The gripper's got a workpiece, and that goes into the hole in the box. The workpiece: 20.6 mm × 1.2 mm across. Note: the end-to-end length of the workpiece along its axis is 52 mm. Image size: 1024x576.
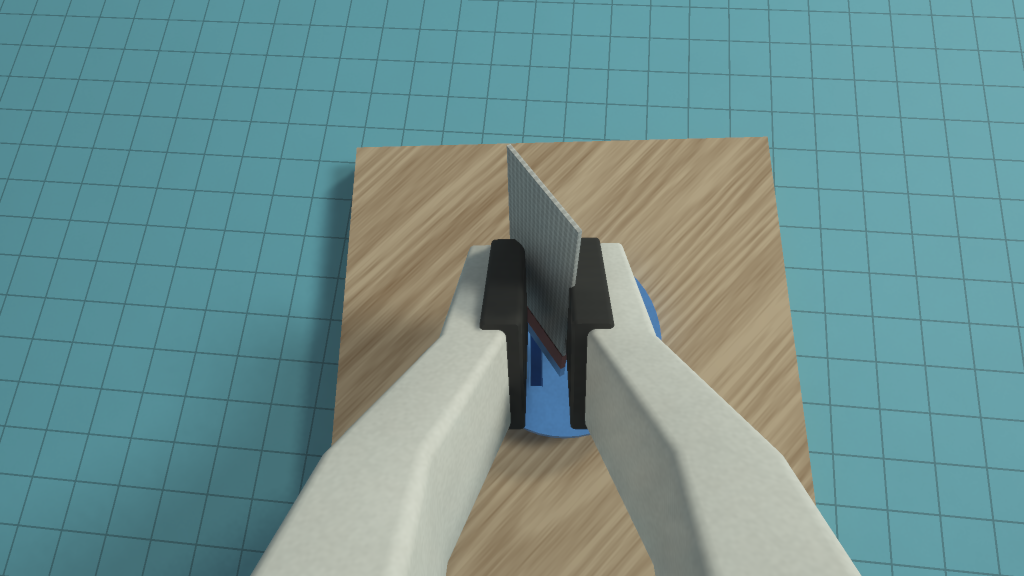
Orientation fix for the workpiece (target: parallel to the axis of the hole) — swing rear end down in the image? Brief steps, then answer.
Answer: Leading end at (536, 339)
50 mm back along its center line: (542, 193)
If it were straight, that would be at (530, 269)
The difference has a component of 79.6 px up in the image
At about 6.11 px/mm, that's 79.6 / 6.11 = 13.0 mm
Its rear end leans asin(13.0 / 50) = 15° that way, so its leading end points down in the image
So: yes

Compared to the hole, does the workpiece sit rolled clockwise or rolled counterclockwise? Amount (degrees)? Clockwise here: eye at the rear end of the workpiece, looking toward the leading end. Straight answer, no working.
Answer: counterclockwise, 32°

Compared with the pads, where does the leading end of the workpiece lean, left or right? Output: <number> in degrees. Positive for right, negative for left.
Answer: -2

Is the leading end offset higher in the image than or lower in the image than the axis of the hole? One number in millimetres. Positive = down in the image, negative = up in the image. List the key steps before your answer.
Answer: Leading end at (536, 339), hole at (535, 338)
Gap along the axis ≈ 3.4 mm
Pushed straight in, it lands at (537, 342)
Its miss has a component of 4.5 px down in the image
Scale that way ≈ 4.25 px/mm
Offset = 4.5 / 4.25 = 1.1 mm
So: 1.1

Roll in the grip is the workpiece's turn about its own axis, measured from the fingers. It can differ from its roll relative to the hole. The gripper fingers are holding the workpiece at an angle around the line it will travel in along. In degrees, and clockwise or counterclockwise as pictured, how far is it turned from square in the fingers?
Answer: 32 degrees, counterclockwise

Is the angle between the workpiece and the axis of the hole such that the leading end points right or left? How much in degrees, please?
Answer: left, 2°

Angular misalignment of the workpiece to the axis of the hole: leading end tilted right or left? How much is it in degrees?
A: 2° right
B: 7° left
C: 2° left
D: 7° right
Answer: C

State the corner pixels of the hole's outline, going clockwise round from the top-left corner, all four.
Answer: (529, 292), (540, 292), (541, 385), (530, 385)

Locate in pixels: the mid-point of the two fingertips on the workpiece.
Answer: (545, 288)

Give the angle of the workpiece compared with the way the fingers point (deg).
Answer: 64°

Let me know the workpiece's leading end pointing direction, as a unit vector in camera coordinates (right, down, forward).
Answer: [0.02, 0.53, 0.85]

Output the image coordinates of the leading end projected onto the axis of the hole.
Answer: (535, 334)
